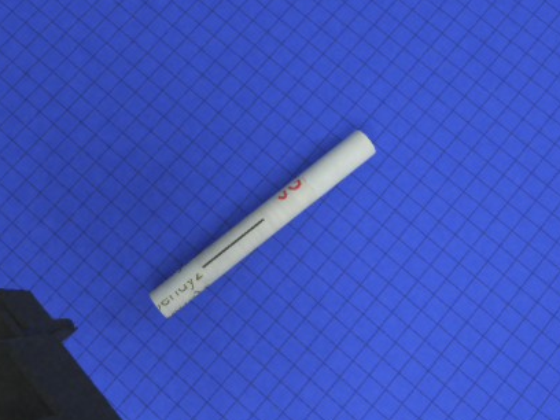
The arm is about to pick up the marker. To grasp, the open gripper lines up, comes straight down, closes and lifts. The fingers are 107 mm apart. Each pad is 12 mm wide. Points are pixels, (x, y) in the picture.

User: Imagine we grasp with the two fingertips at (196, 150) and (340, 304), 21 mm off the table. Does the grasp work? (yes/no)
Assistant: no
